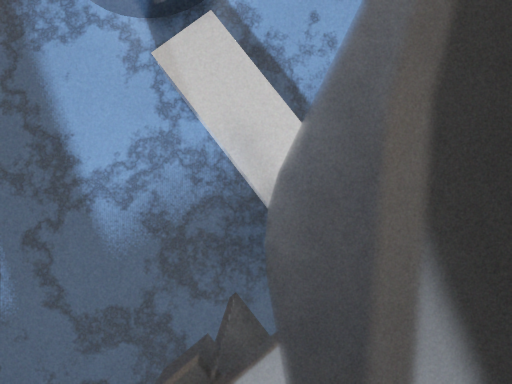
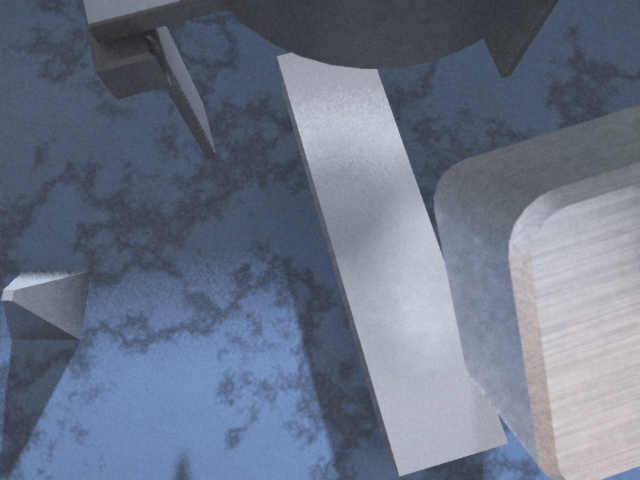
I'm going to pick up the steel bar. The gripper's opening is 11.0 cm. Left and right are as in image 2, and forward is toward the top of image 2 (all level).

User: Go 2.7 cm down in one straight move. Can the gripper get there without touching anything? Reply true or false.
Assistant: true
